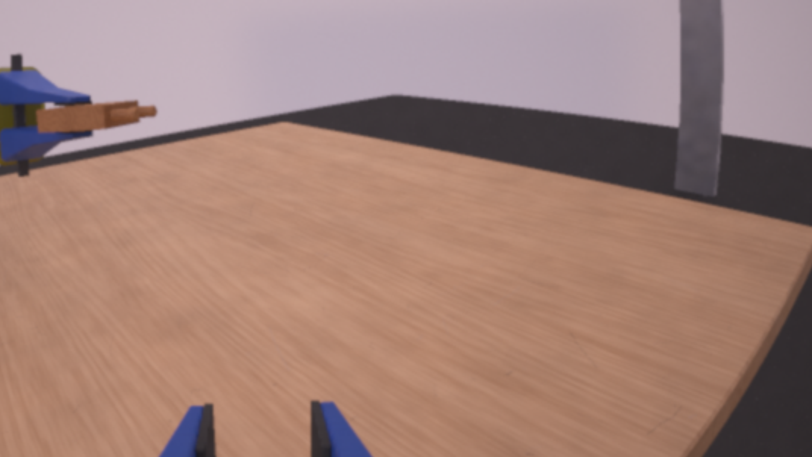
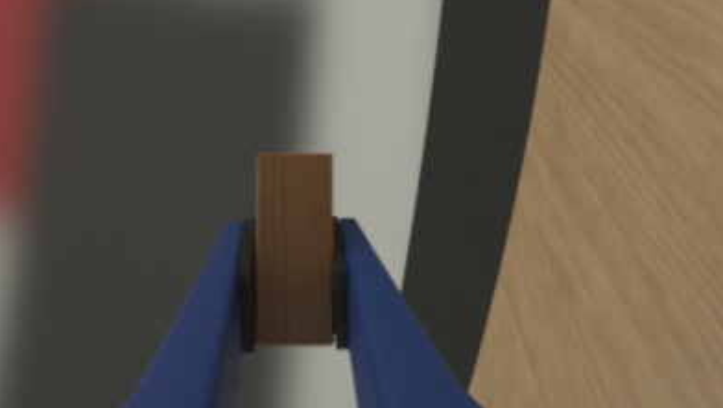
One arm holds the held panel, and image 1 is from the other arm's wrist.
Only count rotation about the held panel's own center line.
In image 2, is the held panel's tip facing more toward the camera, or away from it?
away

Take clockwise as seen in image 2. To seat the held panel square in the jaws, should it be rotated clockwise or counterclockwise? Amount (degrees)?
counterclockwise, 1.9°
